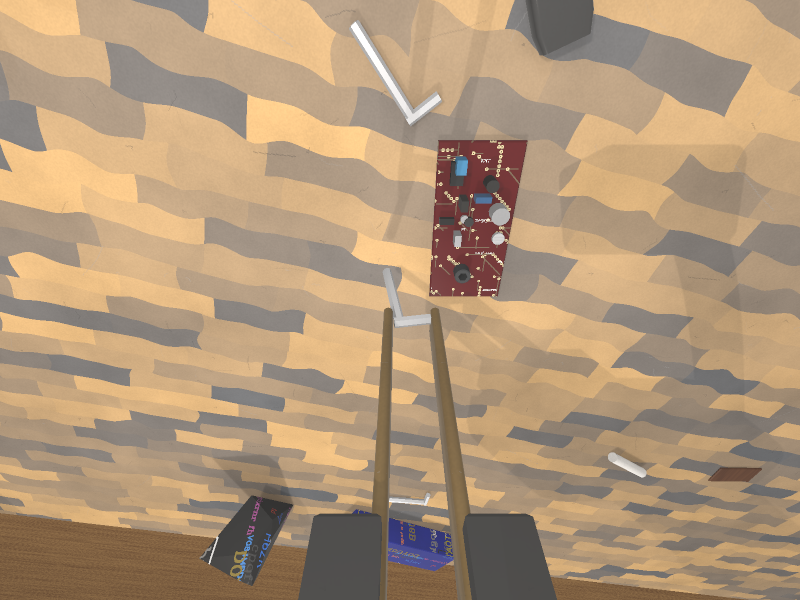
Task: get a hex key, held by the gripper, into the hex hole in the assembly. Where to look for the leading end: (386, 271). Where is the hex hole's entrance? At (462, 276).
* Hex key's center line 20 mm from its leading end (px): (393, 298)
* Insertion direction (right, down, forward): [0.00, -0.57, 0.82]
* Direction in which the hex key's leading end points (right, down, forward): [-0.17, -0.62, 0.76]
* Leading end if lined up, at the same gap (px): (463, 280)
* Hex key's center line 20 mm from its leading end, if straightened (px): (385, 295)
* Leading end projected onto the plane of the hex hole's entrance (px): (387, 267)

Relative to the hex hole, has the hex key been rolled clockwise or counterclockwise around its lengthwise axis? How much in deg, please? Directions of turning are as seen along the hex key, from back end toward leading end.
Hard to tell from this view: probably between 21 deg clockwise and 11 deg counterclockwise. I'd look again from closer, or from another side.

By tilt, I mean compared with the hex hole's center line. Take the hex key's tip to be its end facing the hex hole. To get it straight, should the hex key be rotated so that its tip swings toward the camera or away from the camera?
Away from the camera

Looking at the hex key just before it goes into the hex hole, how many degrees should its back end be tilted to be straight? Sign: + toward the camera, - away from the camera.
+6°

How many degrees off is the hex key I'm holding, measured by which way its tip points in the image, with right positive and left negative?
-9°

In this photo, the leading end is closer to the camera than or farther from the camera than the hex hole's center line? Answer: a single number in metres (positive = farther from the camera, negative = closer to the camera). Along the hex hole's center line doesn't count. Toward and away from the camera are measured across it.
-0.0101

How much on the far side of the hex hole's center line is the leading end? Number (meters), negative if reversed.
-0.0101
